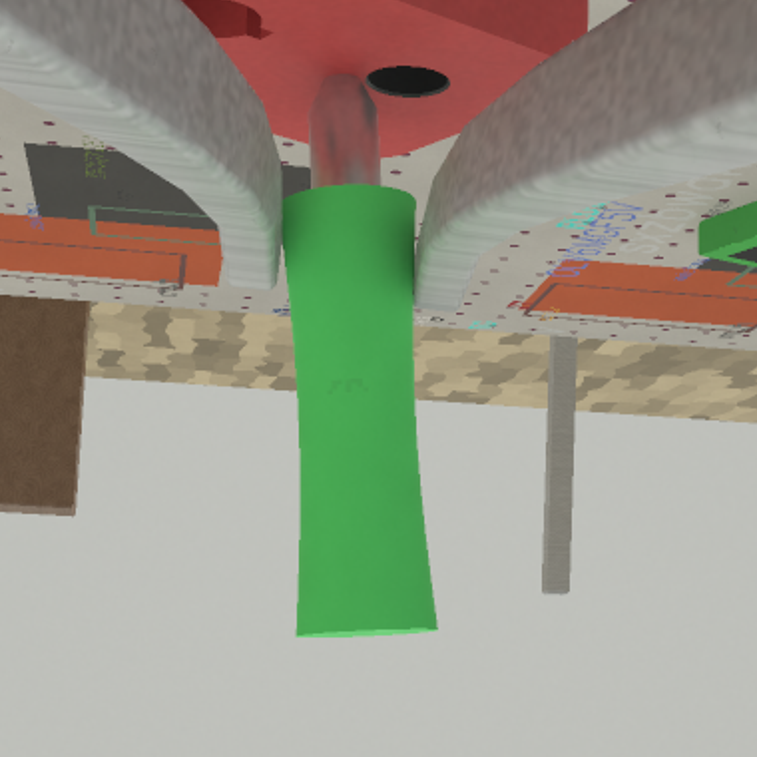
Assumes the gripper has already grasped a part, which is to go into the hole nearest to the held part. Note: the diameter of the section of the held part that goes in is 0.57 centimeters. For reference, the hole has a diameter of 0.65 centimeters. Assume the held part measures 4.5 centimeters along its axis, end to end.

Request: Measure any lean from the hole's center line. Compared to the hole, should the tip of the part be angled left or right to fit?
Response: Right.
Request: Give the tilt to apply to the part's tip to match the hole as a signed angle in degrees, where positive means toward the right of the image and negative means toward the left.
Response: +5°
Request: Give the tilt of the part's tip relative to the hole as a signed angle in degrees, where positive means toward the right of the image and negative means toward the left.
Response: -5°
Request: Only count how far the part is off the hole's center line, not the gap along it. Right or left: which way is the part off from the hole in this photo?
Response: It's off to the left.
